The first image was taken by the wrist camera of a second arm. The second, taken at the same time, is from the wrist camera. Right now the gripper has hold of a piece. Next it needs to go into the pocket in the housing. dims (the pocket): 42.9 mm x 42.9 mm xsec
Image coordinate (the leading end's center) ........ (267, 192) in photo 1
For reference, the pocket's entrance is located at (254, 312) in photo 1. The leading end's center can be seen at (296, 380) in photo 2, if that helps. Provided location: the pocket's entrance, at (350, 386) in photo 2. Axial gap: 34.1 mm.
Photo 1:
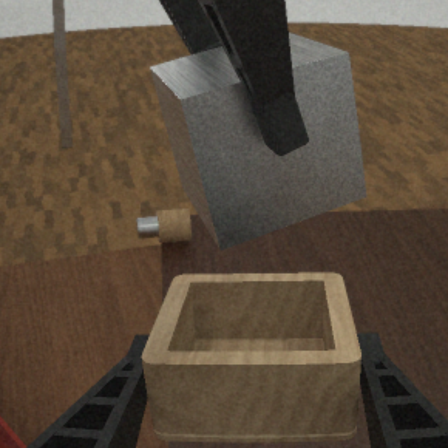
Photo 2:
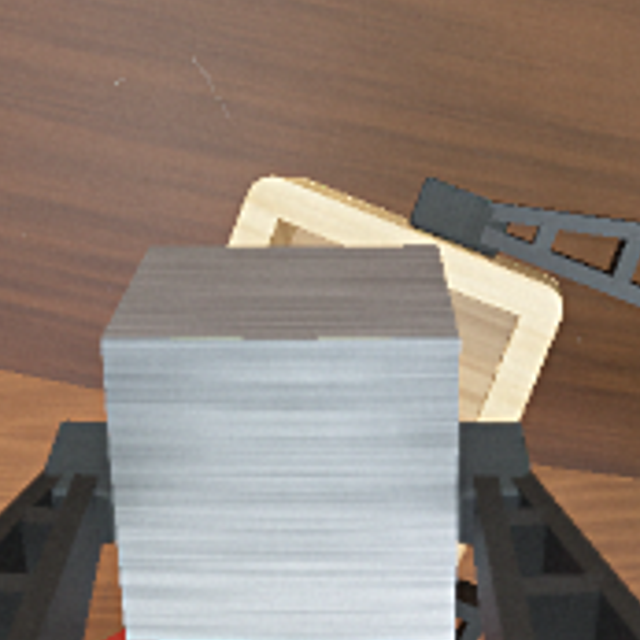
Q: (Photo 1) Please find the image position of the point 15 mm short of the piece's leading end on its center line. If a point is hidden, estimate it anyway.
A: (257, 142)
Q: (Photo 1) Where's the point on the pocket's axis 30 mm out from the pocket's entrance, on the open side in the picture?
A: (250, 212)
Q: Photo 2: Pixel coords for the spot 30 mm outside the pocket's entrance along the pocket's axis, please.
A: (320, 417)
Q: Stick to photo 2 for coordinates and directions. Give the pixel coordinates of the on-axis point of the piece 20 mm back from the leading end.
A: (290, 438)
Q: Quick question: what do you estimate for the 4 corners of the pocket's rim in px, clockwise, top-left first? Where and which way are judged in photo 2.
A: (278, 218), (520, 315), (423, 550), (188, 451)
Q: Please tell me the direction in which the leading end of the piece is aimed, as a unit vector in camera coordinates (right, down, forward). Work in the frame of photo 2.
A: [-0.04, -0.16, 0.99]
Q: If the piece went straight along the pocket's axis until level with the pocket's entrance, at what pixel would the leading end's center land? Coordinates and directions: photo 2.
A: (334, 350)
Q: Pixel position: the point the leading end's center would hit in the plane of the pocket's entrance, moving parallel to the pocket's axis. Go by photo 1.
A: (270, 304)
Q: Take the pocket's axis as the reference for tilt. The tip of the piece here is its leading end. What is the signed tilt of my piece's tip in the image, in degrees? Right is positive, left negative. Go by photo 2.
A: -8°
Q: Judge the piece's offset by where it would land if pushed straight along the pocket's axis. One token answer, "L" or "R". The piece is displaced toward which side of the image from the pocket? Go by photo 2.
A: L
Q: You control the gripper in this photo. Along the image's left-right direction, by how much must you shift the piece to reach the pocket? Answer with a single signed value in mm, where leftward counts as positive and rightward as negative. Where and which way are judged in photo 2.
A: -2.6 mm
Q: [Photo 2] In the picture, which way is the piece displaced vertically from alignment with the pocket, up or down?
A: Up
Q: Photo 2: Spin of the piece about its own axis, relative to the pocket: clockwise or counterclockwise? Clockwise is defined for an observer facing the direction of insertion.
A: Counterclockwise
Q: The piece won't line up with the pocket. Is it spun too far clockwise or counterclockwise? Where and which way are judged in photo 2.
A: It's spun 21° too far counterclockwise.
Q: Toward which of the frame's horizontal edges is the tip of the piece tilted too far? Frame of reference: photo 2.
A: Toward the top edge
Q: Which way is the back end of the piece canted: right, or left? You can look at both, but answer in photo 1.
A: It's canted left.
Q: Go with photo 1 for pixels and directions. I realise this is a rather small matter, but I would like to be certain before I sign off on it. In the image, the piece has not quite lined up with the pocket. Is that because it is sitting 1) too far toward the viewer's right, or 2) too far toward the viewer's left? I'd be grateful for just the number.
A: 1
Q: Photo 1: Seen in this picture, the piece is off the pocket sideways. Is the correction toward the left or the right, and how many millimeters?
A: Toward the left, 4.7 mm
